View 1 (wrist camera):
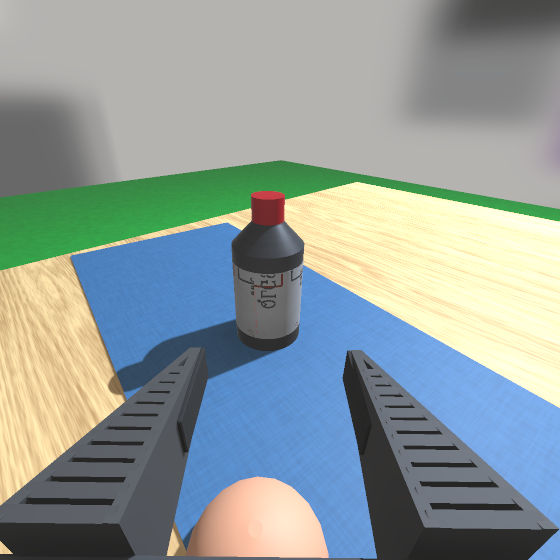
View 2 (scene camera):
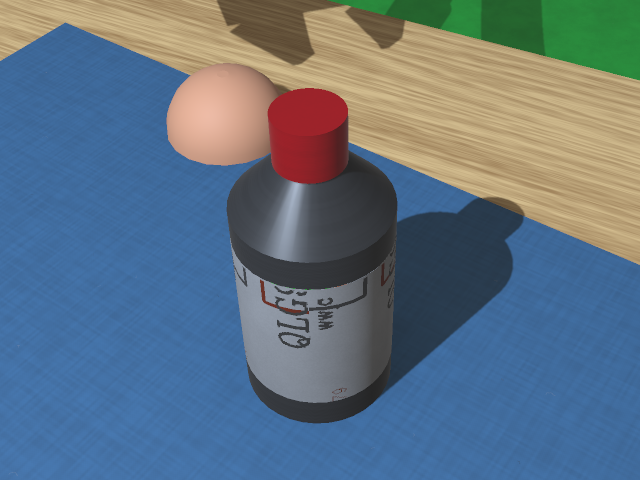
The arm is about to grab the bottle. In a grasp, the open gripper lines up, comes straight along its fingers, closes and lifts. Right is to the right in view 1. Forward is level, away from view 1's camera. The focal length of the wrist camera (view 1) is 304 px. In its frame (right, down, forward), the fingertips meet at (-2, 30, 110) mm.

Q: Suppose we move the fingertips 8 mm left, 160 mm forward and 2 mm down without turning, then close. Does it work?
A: No

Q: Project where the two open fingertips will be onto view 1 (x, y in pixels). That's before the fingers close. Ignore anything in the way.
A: (237, 222) and (298, 223)

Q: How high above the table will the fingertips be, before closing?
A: 120 mm

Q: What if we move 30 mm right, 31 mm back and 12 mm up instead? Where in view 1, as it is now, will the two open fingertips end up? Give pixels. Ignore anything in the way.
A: (296, 417) and (490, 420)

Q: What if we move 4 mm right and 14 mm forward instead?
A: (223, 336) and (347, 338)

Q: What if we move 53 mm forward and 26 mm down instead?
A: (231, 327) and (321, 328)

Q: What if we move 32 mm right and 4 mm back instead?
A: (294, 371) and (435, 373)

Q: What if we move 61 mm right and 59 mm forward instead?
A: (343, 282) and (436, 284)

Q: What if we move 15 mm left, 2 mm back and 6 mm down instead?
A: (166, 376) and (303, 379)

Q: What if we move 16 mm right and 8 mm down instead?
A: (252, 378) and (384, 380)
